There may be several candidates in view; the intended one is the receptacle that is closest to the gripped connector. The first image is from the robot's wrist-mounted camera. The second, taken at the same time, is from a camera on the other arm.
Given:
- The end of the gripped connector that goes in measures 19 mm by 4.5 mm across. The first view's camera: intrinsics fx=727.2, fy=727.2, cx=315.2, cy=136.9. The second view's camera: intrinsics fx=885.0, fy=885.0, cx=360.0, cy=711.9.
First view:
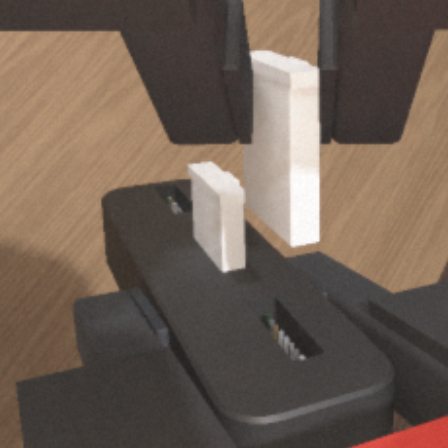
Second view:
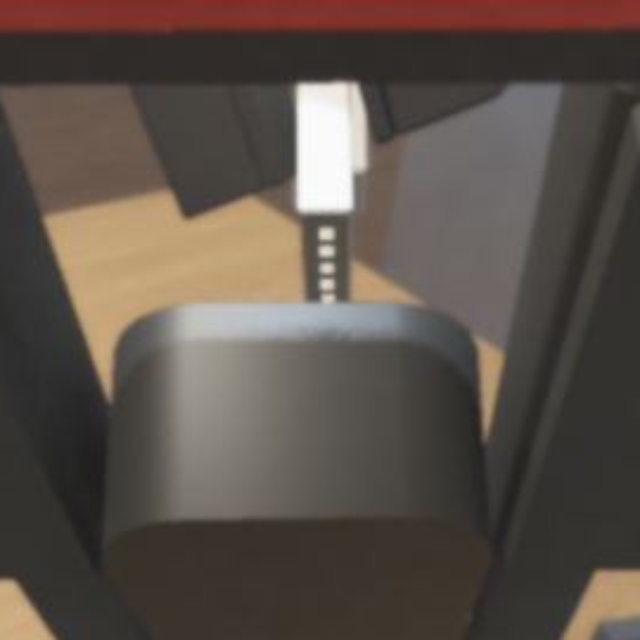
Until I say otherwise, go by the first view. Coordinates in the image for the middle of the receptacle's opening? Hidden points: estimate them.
(283, 326)
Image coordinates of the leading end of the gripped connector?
(279, 222)
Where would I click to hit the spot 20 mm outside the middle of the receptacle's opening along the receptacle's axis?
(281, 206)
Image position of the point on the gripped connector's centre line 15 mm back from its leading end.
(278, 126)
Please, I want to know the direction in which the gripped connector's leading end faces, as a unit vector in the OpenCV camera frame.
[0.00, 0.97, 0.26]
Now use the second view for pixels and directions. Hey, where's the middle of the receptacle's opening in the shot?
(333, 458)
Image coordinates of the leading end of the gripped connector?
(327, 292)
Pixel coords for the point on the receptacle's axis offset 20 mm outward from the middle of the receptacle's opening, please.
(330, 267)
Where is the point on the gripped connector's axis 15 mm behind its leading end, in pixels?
(326, 161)
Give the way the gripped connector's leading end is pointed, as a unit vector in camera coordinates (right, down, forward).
[0.02, 0.97, -0.25]
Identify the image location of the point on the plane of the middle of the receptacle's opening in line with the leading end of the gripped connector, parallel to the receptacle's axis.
(330, 459)
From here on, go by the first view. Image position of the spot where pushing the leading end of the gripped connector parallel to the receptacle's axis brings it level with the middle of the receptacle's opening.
(281, 326)
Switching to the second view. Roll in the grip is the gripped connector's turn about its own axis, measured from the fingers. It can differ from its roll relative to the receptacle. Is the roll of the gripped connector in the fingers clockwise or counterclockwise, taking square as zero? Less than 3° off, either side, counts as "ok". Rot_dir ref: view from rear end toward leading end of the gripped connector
Counterclockwise
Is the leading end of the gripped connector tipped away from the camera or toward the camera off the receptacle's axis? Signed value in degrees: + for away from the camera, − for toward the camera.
-0.3
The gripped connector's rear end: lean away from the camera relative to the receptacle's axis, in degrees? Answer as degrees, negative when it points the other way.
+0.3
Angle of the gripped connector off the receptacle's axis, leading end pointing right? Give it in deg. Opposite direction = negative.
-0.3
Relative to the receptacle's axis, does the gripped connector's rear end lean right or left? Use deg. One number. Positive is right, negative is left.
+0.3
